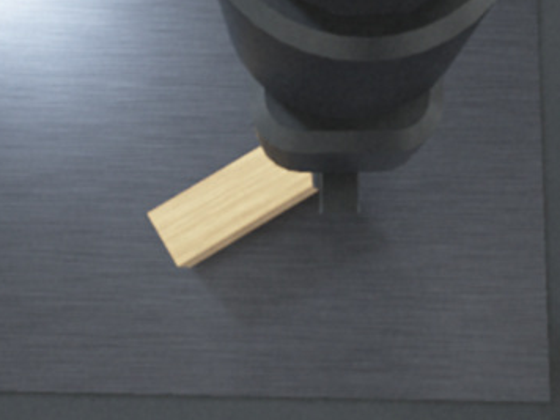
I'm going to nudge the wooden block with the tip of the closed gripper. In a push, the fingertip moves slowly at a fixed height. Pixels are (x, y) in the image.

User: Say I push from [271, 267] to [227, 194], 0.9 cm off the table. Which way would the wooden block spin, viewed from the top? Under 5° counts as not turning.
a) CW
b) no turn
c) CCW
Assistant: a
